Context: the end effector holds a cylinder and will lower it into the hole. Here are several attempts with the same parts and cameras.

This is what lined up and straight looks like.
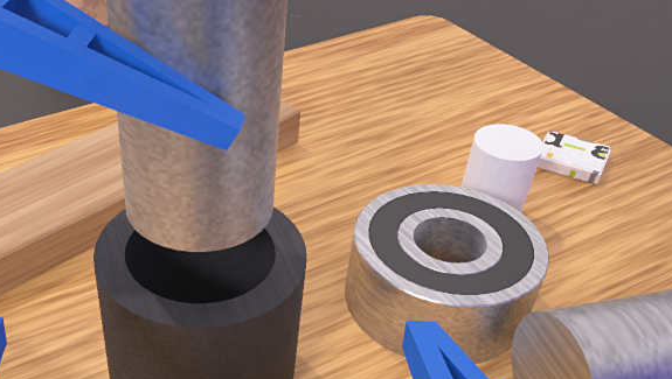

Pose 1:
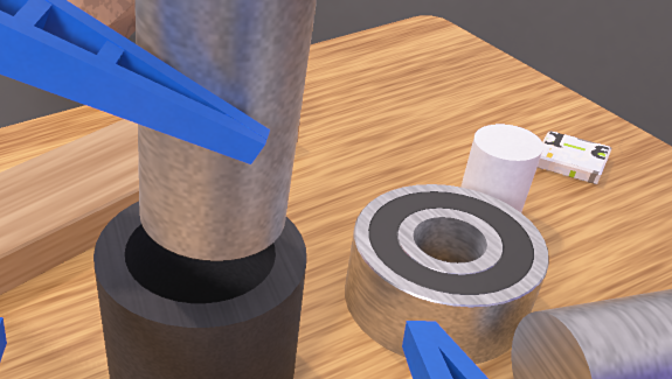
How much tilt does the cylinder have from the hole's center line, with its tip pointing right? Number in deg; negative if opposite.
-3
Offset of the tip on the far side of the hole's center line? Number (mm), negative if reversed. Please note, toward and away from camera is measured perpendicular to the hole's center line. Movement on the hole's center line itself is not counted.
0.1
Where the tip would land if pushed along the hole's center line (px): [212, 250]
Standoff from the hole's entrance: 9.1 mm

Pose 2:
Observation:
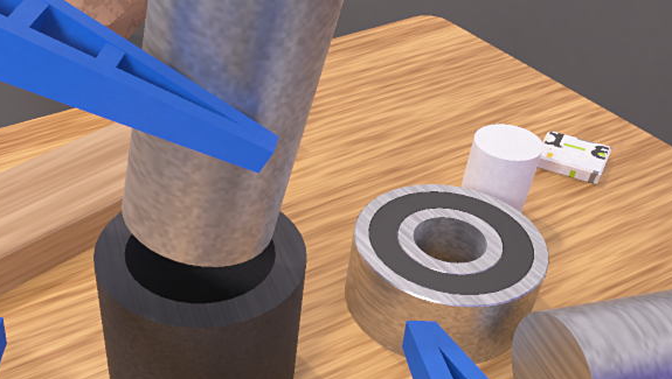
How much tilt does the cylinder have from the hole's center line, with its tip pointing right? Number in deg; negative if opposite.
-10
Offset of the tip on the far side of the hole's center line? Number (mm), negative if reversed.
-5.7
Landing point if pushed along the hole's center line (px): [199, 270]
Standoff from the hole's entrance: 13.1 mm

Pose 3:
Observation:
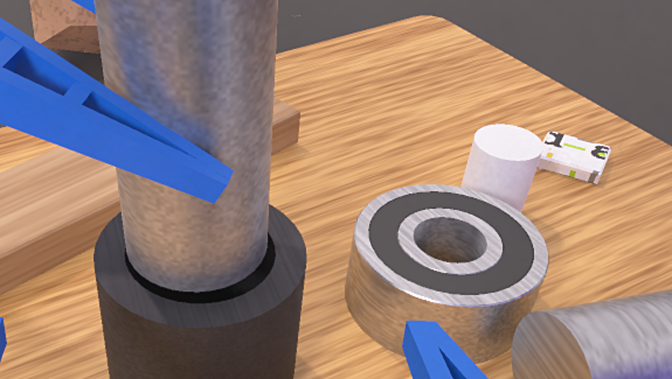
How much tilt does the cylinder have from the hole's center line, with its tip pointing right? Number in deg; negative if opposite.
1
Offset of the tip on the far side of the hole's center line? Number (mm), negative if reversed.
0.1
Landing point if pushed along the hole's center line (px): [196, 250]
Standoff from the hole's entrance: 2.3 mm

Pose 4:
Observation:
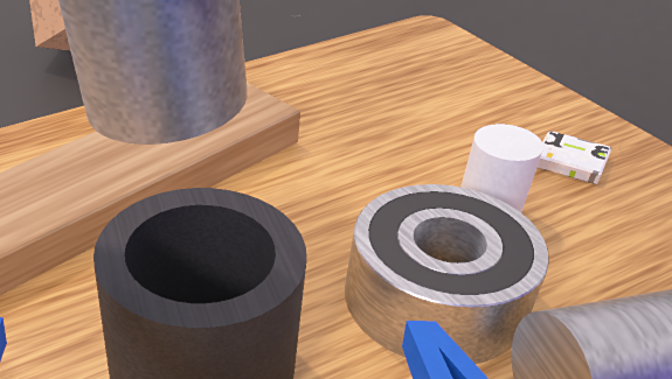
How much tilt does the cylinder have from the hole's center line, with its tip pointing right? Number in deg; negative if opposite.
6
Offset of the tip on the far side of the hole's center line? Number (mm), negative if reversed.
1.5
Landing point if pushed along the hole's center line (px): [173, 246]
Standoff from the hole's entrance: 31.3 mm

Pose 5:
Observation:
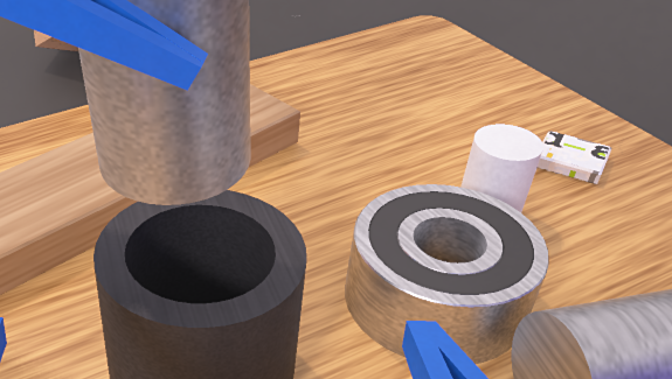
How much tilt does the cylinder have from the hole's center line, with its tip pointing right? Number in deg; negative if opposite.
3
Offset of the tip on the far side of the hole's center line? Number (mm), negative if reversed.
2.6
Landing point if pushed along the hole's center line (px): [178, 242]
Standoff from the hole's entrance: 19.5 mm

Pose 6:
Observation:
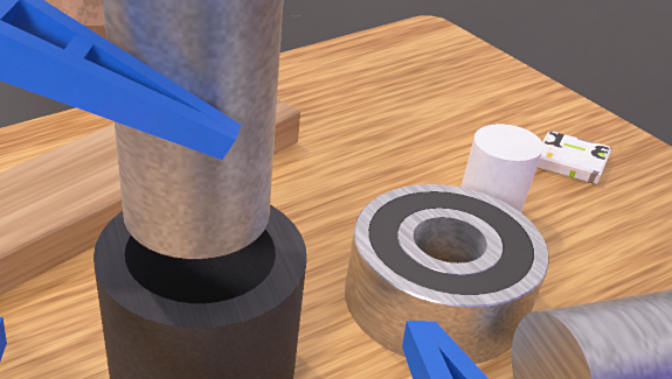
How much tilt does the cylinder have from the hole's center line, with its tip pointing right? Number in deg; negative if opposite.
0
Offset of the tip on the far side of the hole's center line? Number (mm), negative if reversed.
0.1
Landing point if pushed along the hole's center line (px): [197, 250]
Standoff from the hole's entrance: 9.5 mm

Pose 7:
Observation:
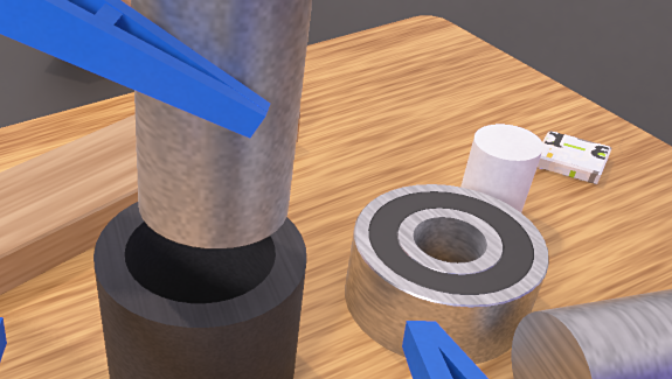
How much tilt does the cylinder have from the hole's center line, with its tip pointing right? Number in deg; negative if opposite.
-2
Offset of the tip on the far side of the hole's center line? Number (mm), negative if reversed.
-1.7
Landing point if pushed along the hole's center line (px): [213, 256]
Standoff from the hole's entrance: 12.6 mm
